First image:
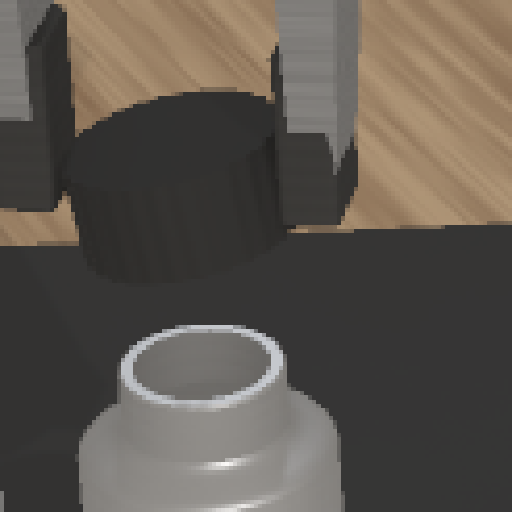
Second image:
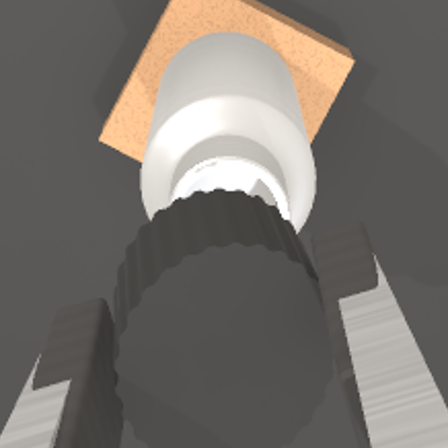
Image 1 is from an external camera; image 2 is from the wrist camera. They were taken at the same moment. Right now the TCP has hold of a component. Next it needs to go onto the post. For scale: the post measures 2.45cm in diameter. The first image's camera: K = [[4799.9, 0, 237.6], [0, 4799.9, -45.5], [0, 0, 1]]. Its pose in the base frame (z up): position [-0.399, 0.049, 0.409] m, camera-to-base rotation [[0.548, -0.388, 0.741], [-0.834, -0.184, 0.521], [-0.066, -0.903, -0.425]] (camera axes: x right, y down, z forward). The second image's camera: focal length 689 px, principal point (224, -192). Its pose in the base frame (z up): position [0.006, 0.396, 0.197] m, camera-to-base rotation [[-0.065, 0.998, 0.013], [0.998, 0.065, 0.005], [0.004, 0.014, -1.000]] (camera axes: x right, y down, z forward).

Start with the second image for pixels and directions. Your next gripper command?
Swing the component's tail end 9° left, pivoting on its leading end. Shift the component 2.8 mm right and 3.9 mm farther from the camera. Then push it straight on.
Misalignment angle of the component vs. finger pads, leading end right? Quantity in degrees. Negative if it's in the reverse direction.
-9
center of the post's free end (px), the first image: (201, 364)
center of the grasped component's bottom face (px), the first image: (193, 231)
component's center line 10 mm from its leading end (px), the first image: (177, 168)
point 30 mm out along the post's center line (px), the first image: (187, 180)
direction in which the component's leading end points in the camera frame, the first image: [0.22, 0.90, 0.37]
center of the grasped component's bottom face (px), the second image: (213, 287)
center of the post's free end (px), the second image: (229, 219)
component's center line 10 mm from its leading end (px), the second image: (223, 333)
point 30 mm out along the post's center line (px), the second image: (231, 338)
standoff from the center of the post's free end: 24.4 mm
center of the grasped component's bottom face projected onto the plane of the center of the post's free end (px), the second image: (214, 199)
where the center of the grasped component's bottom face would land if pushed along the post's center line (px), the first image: (205, 381)
